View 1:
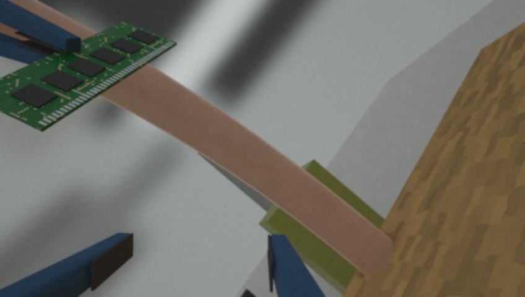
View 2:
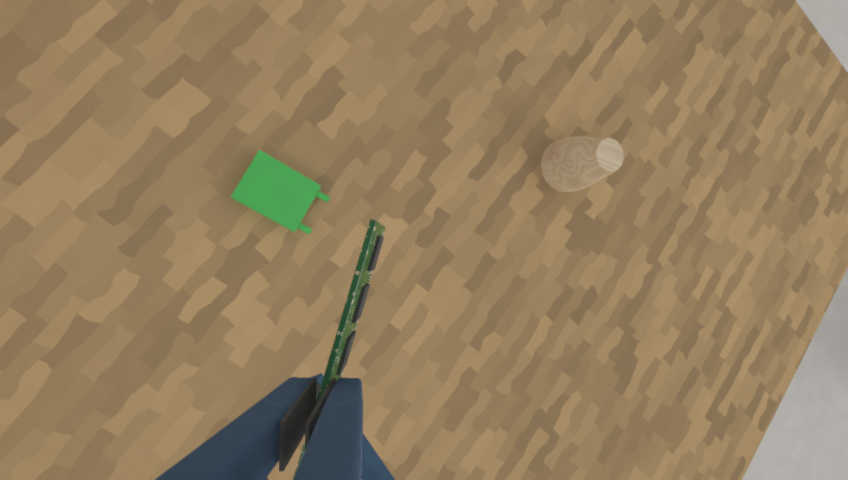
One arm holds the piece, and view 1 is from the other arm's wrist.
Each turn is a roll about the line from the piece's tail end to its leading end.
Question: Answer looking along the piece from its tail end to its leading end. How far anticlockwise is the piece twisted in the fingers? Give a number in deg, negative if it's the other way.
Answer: -16
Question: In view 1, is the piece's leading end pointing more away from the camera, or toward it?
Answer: toward
